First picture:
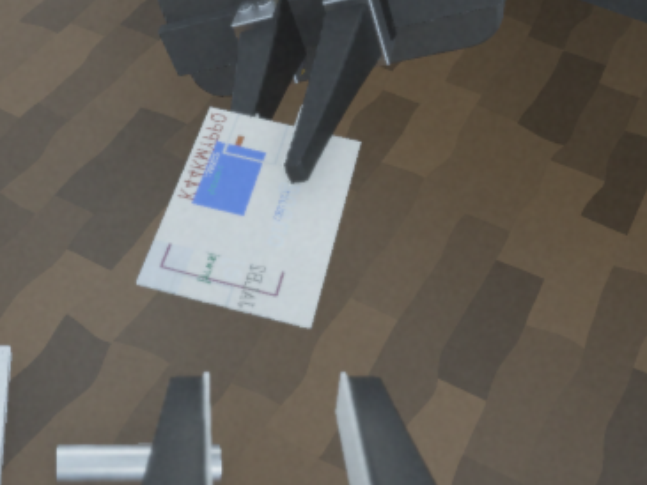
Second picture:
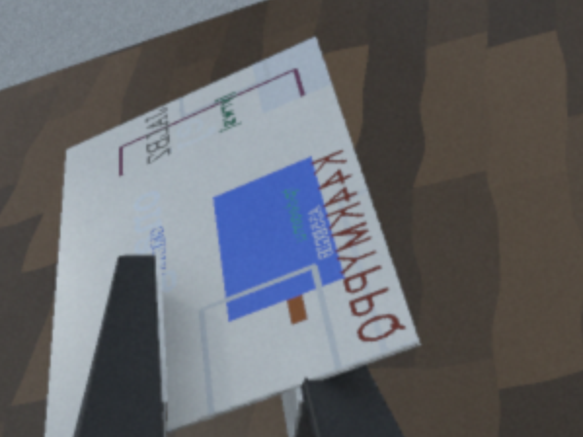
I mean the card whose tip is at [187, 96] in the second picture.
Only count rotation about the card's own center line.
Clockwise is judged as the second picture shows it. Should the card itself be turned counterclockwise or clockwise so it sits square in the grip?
clockwise
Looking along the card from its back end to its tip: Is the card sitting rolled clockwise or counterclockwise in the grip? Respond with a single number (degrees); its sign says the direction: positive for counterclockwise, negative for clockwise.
27
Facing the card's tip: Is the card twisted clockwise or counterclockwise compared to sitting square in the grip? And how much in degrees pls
clockwise, 27°
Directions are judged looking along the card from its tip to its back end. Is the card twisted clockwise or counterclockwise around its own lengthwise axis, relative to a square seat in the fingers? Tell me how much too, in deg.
clockwise, 27°
